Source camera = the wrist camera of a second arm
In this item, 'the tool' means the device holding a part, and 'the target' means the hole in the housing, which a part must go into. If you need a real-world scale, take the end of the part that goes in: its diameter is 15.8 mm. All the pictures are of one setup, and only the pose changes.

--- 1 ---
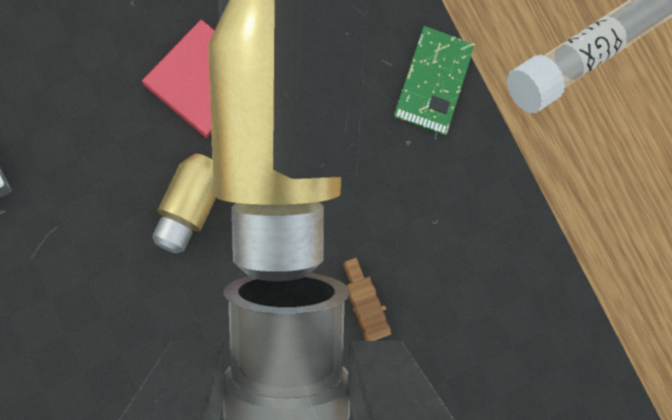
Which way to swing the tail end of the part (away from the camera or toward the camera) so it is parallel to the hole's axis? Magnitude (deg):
Toward, 2 degrees

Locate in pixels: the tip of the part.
x=278, y=272

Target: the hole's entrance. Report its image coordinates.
x=286, y=290

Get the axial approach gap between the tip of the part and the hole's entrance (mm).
1.6 mm

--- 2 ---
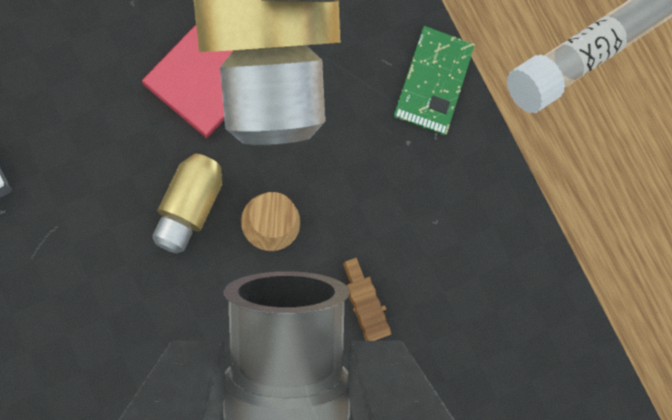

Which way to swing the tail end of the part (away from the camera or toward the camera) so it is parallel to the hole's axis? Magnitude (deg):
0 degrees

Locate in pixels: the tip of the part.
x=276, y=139

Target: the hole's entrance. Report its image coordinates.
x=286, y=290

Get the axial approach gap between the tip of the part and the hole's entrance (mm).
25.4 mm

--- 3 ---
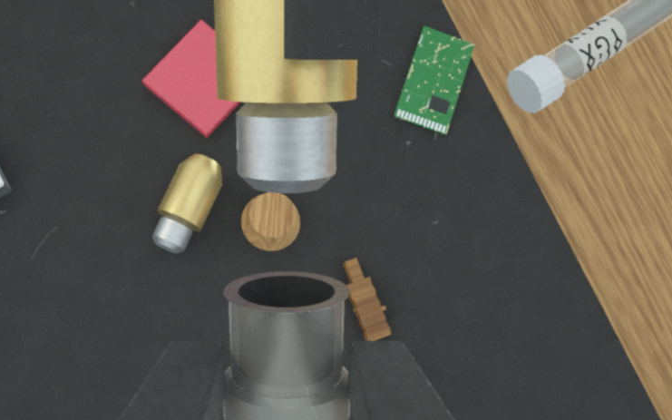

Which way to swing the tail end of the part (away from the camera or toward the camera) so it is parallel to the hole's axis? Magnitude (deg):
0 degrees

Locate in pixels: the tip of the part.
x=286, y=186

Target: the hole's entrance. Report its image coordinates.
x=286, y=290

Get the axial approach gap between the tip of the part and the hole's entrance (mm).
17.9 mm

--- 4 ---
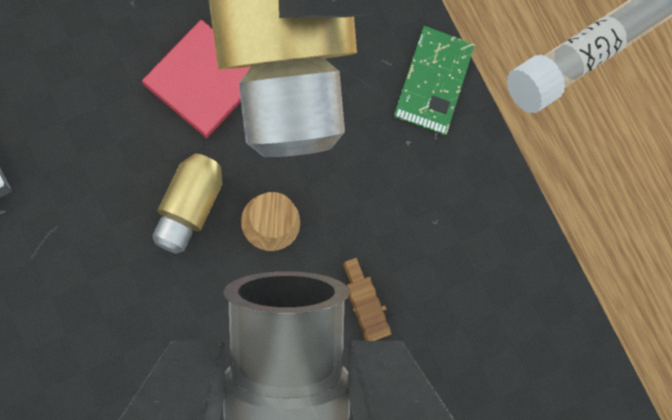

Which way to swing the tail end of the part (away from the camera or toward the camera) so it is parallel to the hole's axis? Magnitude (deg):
Toward, 3 degrees

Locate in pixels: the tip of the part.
x=296, y=151

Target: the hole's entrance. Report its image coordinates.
x=286, y=290

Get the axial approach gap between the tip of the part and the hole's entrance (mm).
23.4 mm

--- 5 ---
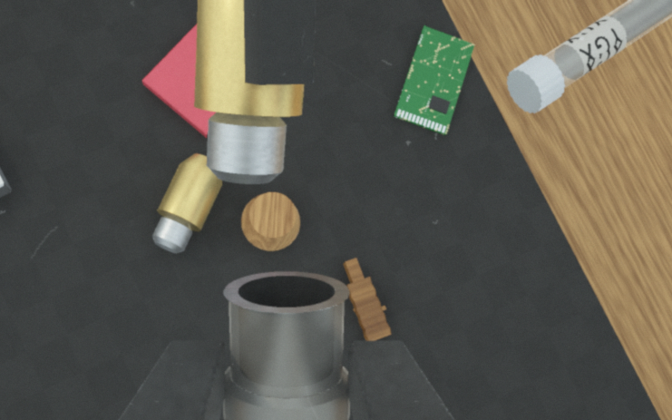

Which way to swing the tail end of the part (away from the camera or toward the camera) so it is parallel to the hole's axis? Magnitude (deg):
0 degrees

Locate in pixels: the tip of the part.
x=244, y=178

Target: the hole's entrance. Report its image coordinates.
x=286, y=290

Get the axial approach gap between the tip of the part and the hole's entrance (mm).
13.3 mm

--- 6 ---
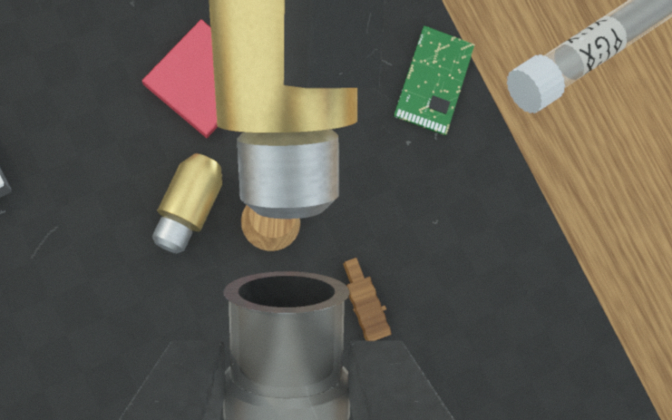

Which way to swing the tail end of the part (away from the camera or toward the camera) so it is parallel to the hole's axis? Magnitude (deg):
Away, 2 degrees

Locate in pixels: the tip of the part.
x=289, y=209

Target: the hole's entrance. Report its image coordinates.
x=286, y=290

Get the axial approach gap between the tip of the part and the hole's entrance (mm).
14.4 mm

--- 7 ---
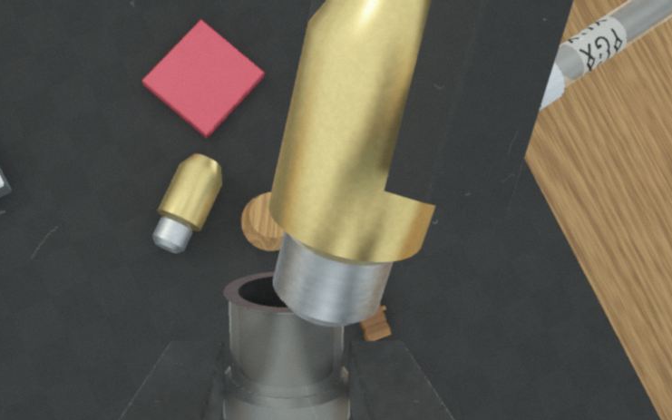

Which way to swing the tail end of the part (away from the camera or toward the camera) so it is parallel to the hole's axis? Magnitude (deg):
Away, 12 degrees

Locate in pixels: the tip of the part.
x=322, y=304

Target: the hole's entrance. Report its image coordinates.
x=286, y=290

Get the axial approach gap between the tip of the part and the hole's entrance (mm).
3.3 mm

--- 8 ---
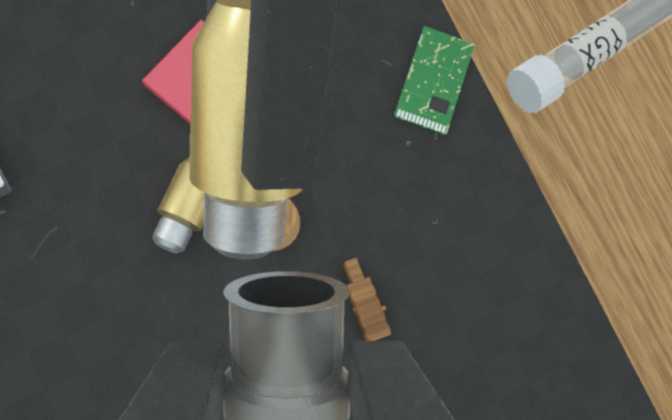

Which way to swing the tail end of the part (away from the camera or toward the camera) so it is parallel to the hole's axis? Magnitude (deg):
Away, 10 degrees

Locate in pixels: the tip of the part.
x=242, y=246

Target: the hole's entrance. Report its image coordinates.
x=286, y=290

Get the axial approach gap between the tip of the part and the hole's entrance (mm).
1.7 mm
